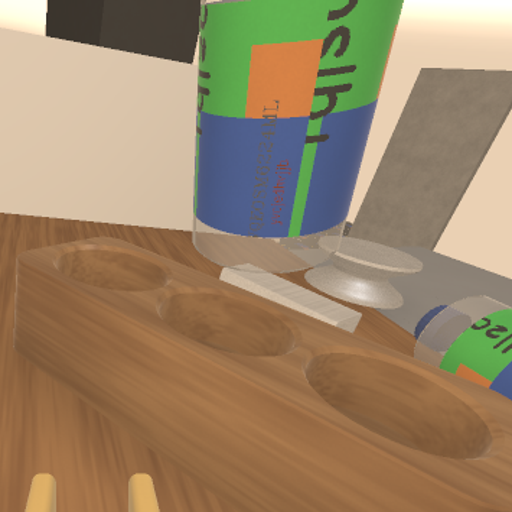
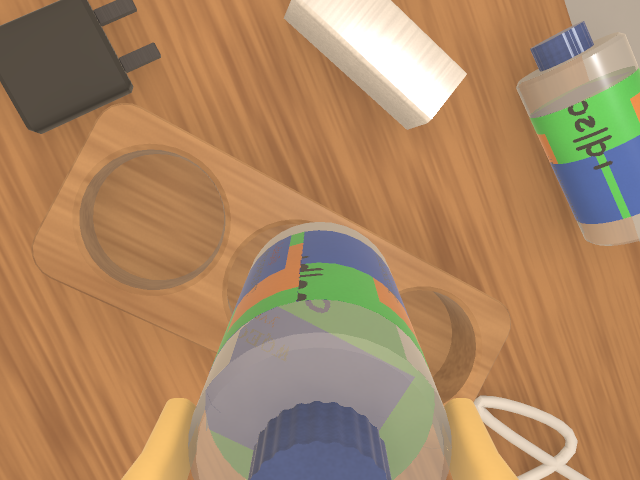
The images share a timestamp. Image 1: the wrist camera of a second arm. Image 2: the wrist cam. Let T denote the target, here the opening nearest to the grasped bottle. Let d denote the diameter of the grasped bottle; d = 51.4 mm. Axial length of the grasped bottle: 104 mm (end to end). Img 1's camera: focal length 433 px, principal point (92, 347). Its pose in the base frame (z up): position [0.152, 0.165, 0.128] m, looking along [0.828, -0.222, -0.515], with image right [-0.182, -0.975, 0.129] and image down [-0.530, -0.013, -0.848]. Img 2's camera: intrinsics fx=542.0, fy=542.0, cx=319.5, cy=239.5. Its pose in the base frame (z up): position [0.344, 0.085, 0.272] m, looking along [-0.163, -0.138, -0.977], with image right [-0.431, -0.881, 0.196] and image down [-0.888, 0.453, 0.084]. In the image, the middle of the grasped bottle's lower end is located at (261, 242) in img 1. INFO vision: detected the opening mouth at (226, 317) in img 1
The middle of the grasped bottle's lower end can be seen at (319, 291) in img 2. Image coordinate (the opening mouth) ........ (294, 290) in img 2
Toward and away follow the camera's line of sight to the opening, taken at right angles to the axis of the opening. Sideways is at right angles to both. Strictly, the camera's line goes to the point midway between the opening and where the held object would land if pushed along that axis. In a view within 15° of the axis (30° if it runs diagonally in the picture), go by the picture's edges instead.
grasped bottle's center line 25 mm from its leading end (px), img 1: (271, 174)
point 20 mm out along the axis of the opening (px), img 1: (242, 270)
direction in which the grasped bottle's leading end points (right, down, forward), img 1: [0.11, 0.78, 0.62]
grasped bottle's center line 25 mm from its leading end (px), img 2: (319, 319)
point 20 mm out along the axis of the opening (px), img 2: (302, 300)
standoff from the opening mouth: 30.4 mm
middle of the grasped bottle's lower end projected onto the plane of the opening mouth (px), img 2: (305, 278)
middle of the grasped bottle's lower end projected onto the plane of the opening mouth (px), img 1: (237, 314)

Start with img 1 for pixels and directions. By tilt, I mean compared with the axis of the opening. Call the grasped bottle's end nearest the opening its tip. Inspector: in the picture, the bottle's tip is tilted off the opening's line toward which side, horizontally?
Right

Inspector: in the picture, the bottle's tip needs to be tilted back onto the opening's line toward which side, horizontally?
Left

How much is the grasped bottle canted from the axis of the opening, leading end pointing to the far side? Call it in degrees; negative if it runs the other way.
12

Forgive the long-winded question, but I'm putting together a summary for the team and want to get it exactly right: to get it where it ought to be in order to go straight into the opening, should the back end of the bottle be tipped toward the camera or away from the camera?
Away

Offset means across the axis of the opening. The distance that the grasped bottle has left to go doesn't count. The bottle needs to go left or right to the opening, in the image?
Left

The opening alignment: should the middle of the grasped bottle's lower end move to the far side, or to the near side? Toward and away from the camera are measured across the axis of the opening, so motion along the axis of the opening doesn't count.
near side

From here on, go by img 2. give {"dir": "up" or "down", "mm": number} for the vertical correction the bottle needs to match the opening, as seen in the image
{"dir": "down", "mm": 5.2}

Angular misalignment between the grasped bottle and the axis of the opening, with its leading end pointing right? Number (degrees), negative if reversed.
11

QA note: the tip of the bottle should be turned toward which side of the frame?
Left

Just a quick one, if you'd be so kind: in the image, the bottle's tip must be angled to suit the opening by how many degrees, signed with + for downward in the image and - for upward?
+10°

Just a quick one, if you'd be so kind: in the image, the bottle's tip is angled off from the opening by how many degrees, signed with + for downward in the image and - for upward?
-10°
